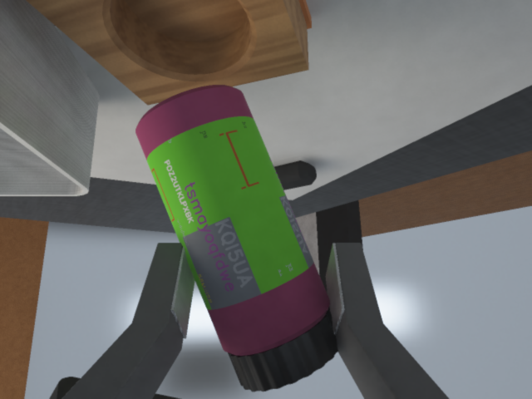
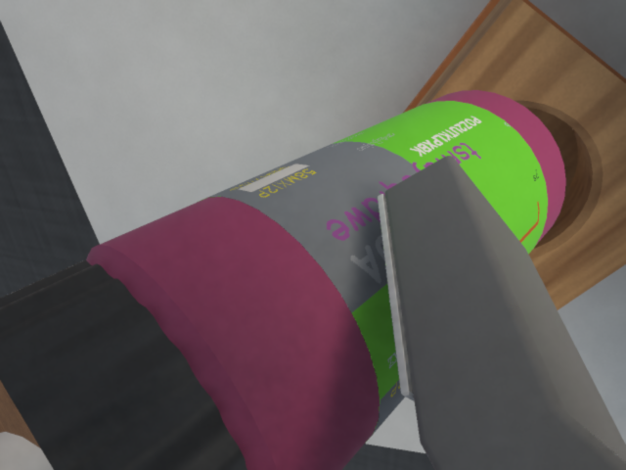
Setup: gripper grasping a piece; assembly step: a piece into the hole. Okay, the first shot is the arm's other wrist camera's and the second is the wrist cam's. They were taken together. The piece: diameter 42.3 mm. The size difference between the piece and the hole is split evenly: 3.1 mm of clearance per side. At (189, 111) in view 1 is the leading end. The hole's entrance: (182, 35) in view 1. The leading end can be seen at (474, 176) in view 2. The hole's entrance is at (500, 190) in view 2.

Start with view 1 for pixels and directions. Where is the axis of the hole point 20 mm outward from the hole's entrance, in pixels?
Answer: (178, 82)
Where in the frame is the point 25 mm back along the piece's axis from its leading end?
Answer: (214, 171)
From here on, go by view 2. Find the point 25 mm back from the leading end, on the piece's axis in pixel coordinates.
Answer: (421, 215)
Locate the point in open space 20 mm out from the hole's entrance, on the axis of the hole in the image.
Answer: (507, 222)
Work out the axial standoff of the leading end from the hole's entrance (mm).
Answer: 20.9
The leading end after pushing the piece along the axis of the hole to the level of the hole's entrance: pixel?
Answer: (471, 148)
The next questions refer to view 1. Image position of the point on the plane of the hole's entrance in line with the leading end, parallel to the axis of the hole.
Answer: (193, 65)
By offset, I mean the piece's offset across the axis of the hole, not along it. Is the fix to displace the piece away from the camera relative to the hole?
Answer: No
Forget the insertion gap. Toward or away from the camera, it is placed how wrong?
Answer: Too far away from the camera
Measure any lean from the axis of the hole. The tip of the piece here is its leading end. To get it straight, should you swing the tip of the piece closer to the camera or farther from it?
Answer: farther
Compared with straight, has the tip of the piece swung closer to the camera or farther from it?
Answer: closer
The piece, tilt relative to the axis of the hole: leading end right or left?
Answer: Left
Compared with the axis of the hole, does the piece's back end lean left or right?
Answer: Right
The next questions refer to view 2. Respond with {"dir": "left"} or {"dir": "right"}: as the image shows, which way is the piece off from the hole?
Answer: {"dir": "left"}
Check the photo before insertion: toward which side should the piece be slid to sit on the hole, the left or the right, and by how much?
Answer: The right, 5.8 mm
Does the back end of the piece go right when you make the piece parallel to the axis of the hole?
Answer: Yes
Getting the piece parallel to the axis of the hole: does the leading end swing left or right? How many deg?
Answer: 27° left
